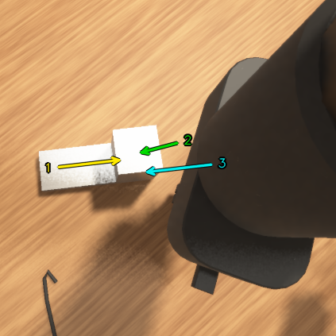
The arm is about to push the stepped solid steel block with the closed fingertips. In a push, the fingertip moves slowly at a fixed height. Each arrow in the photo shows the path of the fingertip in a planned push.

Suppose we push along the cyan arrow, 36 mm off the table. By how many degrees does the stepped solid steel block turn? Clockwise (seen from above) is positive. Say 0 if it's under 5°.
17
